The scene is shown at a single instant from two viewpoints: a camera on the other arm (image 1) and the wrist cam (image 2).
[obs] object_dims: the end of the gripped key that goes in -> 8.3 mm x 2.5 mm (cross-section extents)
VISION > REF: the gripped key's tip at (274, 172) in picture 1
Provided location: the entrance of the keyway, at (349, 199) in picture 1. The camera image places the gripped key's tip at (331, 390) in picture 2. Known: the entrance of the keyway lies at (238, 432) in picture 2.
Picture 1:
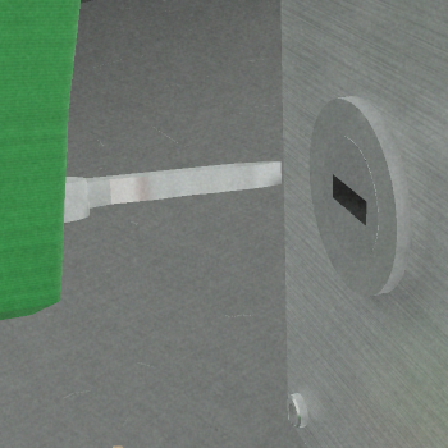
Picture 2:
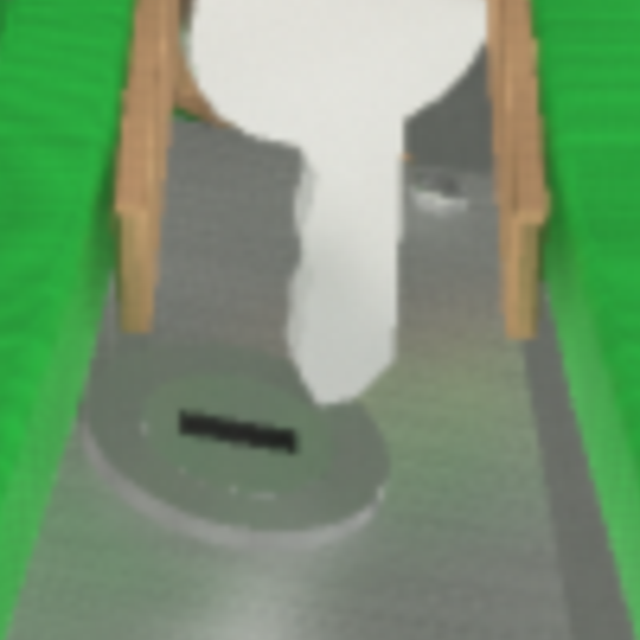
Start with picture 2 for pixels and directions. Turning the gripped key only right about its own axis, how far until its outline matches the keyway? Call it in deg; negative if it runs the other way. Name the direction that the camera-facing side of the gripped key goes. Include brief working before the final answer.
Across its tip, its midline runs from (314, 394) to (347, 386)
Matched to the keyway, that would run from (313, 390) to (348, 390)
So it's rolled about 17° right
So: -17

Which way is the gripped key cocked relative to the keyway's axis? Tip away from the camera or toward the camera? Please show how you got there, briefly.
If it were straight, the gripped key would be seen about 56° from end-on
It's seen about 45° from end-on
Its back end leans 56 - 45 = 11° toward the camera, so its tip points away from the camera
So: away

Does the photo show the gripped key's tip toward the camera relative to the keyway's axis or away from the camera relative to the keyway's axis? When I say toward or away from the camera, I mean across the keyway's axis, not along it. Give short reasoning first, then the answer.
Picture 2: tip at (331, 390), keyway at (238, 432)
Picture 1: tip at (274, 172), keyway at (349, 199)
Let g be the gap along the axis, d the offset away from picture 2's camera, and s the offset to the right in picture 2
s ≈ 5.5 mm
In picture 2 it looks 4.7 mm out along the axis: 0.82 g + 0.58 d - 0.01 s = 4.7
In picture 1 it looks -4.6 mm across the axis (down is positive): 0.8 d - 0.6 s = -4.6
Solving: g = 6.9 mm, d = -1.6 mm
So: toward

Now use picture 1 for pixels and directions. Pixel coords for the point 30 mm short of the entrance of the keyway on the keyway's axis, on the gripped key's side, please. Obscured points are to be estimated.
(90, 249)

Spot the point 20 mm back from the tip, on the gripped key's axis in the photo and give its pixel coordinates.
(118, 189)

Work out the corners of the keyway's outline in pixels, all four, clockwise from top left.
(333, 173), (367, 201), (366, 226), (332, 197)

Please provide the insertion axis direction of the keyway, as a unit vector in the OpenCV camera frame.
[0.94, -0.21, 0.25]

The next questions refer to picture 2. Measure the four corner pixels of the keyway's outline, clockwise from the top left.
(179, 410), (297, 431), (298, 455), (178, 434)

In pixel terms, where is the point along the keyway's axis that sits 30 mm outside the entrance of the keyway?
(337, 83)

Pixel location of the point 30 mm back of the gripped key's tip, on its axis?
(337, 58)

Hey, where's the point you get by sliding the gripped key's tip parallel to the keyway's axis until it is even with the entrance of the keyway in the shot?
(307, 466)

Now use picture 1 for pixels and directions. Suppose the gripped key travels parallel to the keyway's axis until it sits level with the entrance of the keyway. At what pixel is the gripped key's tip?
(330, 162)
